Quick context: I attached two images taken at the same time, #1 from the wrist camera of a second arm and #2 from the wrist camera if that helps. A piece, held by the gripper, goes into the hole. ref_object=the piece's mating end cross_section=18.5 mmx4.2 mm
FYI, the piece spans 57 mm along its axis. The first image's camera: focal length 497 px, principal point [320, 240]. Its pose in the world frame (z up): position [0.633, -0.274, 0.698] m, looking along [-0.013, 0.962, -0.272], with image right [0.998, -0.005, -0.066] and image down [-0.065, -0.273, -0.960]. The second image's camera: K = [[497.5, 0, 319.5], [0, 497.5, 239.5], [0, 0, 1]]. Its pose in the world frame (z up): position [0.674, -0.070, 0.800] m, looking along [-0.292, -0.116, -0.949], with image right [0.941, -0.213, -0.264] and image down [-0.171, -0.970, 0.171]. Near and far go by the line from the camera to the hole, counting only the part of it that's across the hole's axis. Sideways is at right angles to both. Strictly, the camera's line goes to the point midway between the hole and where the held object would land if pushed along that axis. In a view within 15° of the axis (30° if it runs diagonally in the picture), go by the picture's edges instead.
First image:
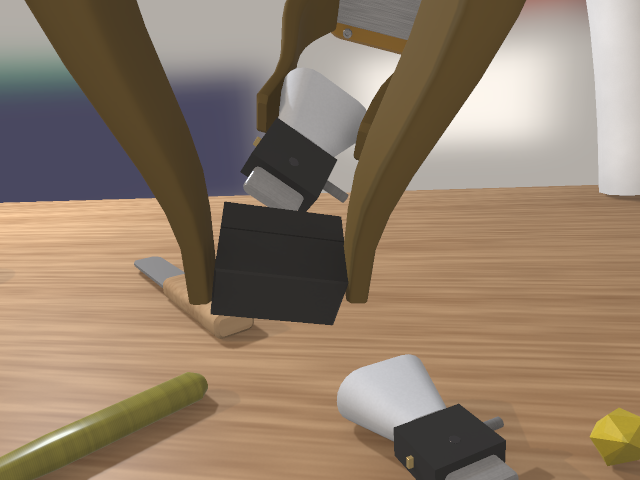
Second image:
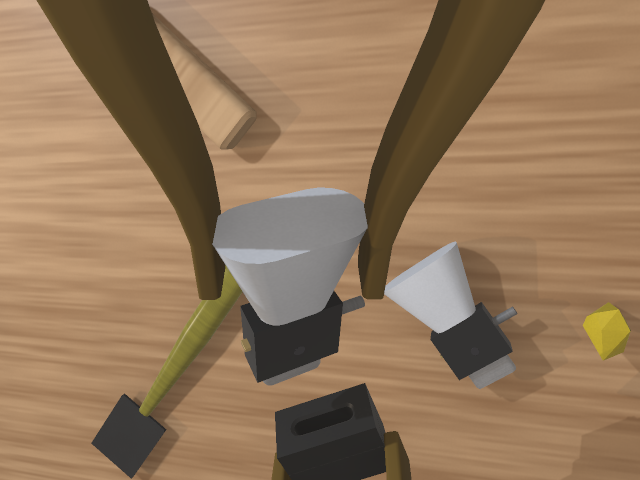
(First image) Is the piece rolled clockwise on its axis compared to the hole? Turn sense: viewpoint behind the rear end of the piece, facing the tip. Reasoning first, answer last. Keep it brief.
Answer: Across its tip, its midline runs from [244, 186] to [291, 217]
Matched to the hole, that would run from [242, 192] to [294, 212]
So it's rolled about 19° counterclockwise
Answer: No
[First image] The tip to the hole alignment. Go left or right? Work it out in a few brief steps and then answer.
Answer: Tip at [268, 202], hole at [279, 232]
Gap along the axis ≈ 18.6 mm
Pushed straight in, it lands at [266, 244]
Its miss has a component of 12.5 px left
Scale that way ≈ 3.62 px/mm
Offset = 12.5 / 3.62 = 3.5 mm
Answer: Right
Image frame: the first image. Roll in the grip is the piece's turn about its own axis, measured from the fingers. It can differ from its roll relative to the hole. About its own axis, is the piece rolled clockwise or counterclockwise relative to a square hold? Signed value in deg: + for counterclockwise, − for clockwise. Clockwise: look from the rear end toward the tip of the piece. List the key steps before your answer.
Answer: Across its tip, its midline runs from [244, 186] to [291, 217]
Square in the fingers, that would run from [242, 194] to [294, 210]
So it's rolled about 24° counterclockwise
Answer: 24
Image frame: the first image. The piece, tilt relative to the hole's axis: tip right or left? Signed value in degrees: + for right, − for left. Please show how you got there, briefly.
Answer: Tip at [268, 202]
50 mm back along its center line: [320, 116]
If it were straight, that would be at [272, 118]
The difference has a component of 47.3 px right
At about 2.66 px/mm, that's 47.3 / 2.66 = 17.8 mm
Its rear end leans asin(17.8 / 50) = 21° that way, so its tip points left
Answer: -21
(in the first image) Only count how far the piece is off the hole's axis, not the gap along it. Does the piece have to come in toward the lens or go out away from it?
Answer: in
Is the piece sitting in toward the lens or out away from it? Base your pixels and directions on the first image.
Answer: out
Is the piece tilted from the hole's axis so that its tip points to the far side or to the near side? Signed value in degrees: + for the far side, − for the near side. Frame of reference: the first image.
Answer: 5
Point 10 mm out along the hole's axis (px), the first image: [279, 208]
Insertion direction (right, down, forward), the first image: [0.04, 0.69, -0.72]
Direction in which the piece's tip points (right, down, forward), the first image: [-0.32, 0.69, -0.65]
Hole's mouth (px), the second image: [322, 419]
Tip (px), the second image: [291, 371]
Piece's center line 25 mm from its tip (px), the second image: [292, 315]
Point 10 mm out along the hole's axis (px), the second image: [312, 399]
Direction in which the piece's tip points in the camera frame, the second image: [-0.04, 0.77, 0.64]
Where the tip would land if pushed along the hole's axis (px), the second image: [312, 408]
